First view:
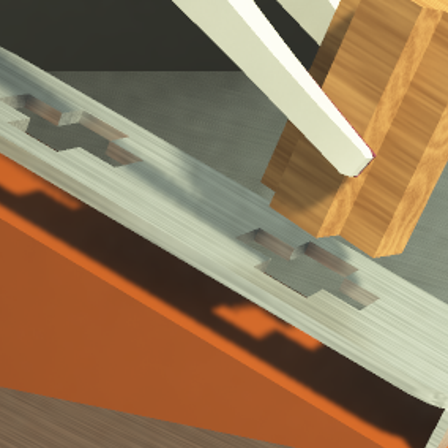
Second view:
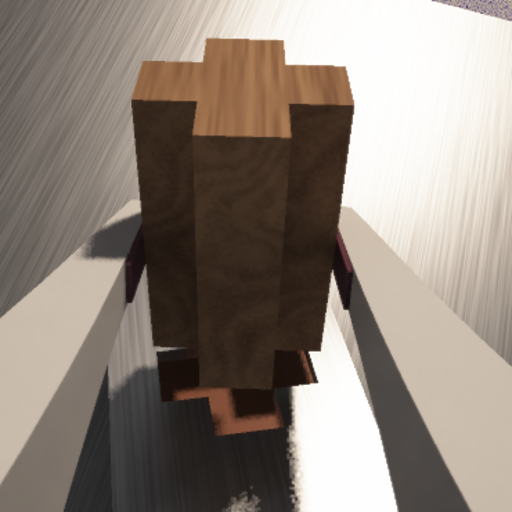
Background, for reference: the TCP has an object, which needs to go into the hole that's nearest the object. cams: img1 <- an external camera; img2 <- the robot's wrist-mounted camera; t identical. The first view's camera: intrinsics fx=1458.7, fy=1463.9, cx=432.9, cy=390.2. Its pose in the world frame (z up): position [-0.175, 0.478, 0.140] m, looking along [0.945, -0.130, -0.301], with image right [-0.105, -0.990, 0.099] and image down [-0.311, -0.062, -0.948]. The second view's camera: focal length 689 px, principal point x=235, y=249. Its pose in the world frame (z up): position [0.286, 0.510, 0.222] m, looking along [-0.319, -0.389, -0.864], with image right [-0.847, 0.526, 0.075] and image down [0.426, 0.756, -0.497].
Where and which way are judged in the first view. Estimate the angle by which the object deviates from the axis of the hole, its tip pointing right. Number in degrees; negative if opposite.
0

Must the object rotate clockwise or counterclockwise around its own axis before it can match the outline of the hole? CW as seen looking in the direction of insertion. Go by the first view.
counterclockwise

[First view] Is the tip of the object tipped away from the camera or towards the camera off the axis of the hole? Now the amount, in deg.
0°
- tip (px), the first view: x=331, y=217
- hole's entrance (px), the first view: x=308, y=268
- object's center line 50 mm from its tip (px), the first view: x=405, y=58
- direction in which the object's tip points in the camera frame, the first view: [-0.43, 0.82, 0.37]
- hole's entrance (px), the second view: x=236, y=367
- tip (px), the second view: x=237, y=324
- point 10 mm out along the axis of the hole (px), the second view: x=236, y=342
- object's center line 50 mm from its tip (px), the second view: x=241, y=159
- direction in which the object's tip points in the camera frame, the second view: [-0.02, 0.77, 0.64]
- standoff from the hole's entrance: 16.8 mm
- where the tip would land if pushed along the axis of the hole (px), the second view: x=236, y=367
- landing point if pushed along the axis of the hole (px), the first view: x=308, y=268

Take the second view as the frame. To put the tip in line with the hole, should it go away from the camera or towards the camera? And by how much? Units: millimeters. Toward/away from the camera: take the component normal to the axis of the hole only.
0.0 mm
